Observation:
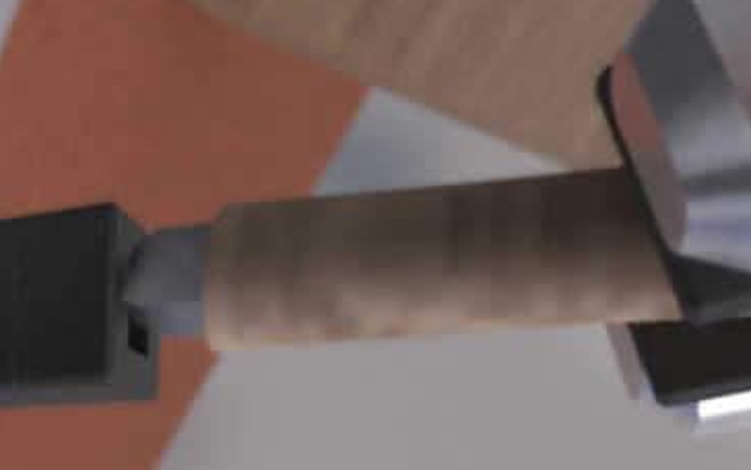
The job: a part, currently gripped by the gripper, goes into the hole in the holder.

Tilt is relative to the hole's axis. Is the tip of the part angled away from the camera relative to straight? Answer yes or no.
yes
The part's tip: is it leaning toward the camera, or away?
away
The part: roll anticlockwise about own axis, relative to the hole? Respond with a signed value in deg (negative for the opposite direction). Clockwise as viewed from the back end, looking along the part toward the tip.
-20
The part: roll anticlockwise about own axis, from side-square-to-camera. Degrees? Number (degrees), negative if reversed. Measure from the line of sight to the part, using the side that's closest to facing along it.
-35
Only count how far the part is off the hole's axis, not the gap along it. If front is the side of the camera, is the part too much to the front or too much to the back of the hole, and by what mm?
Too much to the front, 2.3 mm.
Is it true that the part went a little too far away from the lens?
No
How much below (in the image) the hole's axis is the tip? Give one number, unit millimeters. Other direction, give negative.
-1.4
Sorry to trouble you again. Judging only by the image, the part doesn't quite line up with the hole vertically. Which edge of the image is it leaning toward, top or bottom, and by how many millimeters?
Top, 1.4 mm
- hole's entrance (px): (139, 306)
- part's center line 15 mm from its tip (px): (389, 263)
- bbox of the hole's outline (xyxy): [128, 253, 150, 356]
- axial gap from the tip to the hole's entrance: 0.5 mm
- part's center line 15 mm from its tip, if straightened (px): (392, 257)
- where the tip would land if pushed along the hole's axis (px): (126, 286)
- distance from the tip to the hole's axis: 2.7 mm
